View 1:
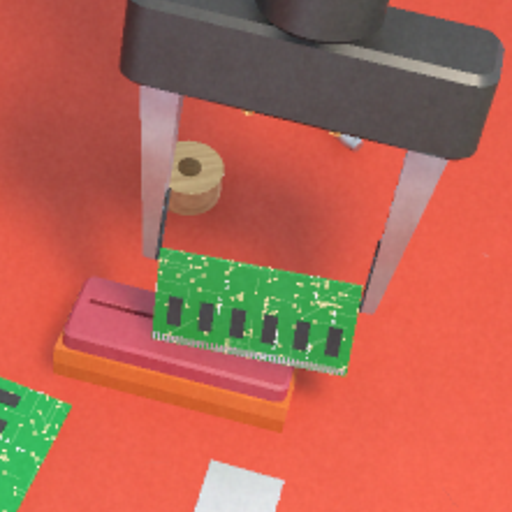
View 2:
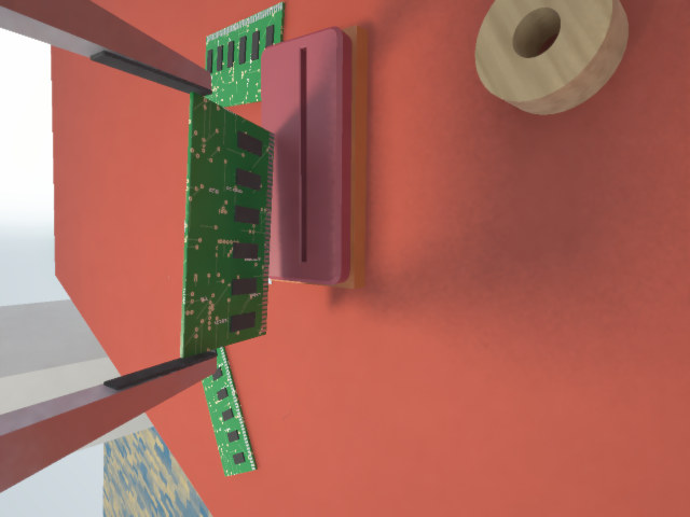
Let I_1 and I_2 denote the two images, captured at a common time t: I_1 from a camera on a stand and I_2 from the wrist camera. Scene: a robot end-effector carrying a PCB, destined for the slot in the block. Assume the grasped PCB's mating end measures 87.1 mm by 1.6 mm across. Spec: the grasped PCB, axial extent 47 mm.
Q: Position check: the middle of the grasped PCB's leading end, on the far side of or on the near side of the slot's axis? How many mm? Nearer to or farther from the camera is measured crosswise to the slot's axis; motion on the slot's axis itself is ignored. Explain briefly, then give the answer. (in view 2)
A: View 2: leading end at (269, 234), slot at (303, 157)
View 1: leading end at (248, 357), slot at (183, 323)
Let g be the gap along the axis, d the offset away from view 2's camera, and s the offset downward in view 2
s ≈ 34.1 mm
In view 2 it looks 7.0 mm out along the axis: 0.63 g + 0.77 d - 0.12 s = 7.0
In view 1 it looks -9.2 mm out along the axis: 0.74 g - 0.65 d - 0.15 s = -9.2
Solving: g = 4.2 mm, d = 11.0 mm
Final answer: Far side, 11.0 mm
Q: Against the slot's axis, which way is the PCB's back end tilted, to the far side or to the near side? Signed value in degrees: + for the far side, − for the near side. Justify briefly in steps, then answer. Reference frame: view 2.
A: If it were straight, the PCB would be seen about 42° from end-on
It's seen about 35° from end-on
Its back end leans 42 - 35 = 7° to the near side, so its leading end points to the far side
Final answer: -7
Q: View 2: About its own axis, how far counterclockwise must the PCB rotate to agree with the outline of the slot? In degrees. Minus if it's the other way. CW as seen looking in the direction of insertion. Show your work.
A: Across its leading end, its midline runs from (265, 329) to (273, 139)
Matched to the slot, that would run from (265, 329) to (273, 139)
So it's rolled about 0°
Final answer: 0
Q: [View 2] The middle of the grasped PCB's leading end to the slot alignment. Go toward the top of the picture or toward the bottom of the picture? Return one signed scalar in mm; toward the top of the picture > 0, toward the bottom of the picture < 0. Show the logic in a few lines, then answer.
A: Leading end at (269, 234), slot at (303, 157)
Gap along the axis ≈ 4.4 mm
Pushed straight in, it lands at (275, 234)
Its miss has a component of 79.9 px toward the bottom of the picture
Scale that way ≈ 2.34 px/mm
Offset = 79.9 / 2.34 = 34.1 mm
Final answer: 34.1
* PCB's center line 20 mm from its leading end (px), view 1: (253, 319)
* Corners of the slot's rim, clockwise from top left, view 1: (91, 298), (277, 345), (276, 350), (89, 302)
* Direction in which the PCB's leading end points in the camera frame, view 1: [-0.08, 0.80, 0.59]
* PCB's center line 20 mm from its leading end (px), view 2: (239, 231)
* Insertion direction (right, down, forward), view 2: [0.52, -0.06, 0.85]
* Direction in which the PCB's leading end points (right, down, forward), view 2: [0.40, 0.01, 0.92]
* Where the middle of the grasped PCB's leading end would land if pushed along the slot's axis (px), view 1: (246, 364)
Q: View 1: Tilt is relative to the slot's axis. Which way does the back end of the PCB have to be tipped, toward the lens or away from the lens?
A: Toward the lens
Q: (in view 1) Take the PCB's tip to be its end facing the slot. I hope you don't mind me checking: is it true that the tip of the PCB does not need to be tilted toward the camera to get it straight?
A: Yes
